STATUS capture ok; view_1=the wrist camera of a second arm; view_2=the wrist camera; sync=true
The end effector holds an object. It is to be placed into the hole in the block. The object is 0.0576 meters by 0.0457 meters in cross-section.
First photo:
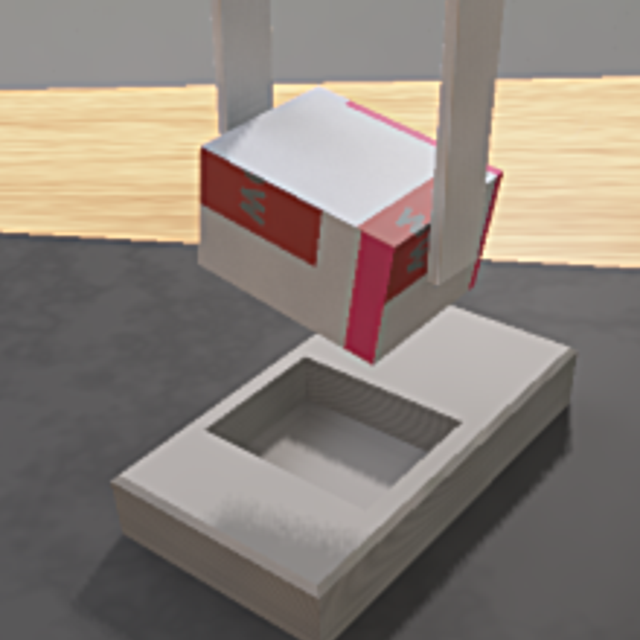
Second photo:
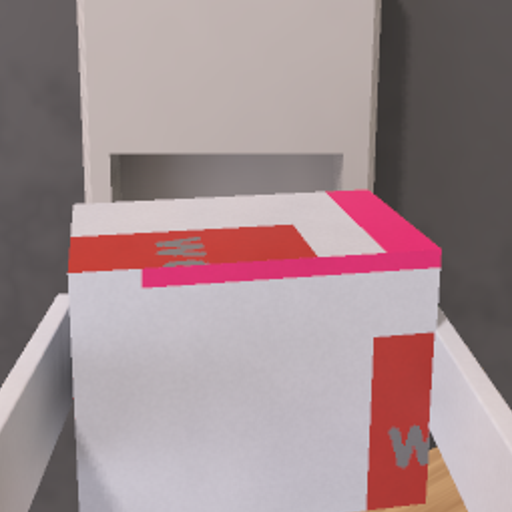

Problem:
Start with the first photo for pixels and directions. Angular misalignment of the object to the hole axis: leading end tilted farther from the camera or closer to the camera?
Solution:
Farther
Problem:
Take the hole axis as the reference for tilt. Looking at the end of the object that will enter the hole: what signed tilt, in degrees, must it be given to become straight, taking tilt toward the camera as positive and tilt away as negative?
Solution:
6.4°
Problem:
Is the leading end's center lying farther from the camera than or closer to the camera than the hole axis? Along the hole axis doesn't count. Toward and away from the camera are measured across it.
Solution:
Farther
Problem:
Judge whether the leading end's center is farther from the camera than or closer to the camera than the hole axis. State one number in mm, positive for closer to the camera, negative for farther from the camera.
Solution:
-3
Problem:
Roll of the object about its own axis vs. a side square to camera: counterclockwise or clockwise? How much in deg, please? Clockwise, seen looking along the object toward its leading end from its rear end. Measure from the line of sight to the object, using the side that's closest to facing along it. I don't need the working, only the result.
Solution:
Clockwise, 33.3°
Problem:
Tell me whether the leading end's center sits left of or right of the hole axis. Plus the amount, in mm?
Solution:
Right, 3 mm
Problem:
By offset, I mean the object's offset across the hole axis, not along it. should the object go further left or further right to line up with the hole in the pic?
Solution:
further left
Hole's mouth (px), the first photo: (332, 426)
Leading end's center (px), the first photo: (337, 275)
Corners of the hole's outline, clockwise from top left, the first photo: (203, 430), (304, 356), (462, 421), (366, 510)
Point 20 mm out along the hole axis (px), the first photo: (330, 369)
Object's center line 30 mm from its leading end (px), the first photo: (351, 173)
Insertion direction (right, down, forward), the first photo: [0.05, 0.76, 0.65]
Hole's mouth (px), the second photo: (226, 242)
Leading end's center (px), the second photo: (225, 306)
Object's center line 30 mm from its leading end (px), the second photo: (255, 384)
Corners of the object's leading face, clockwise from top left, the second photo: (73, 204), (368, 189), (359, 397), (83, 423)
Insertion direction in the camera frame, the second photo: [0.00, -0.22, 0.98]
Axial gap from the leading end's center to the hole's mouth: 48 mm
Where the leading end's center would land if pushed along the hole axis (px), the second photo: (227, 228)
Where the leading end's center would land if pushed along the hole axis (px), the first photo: (340, 419)
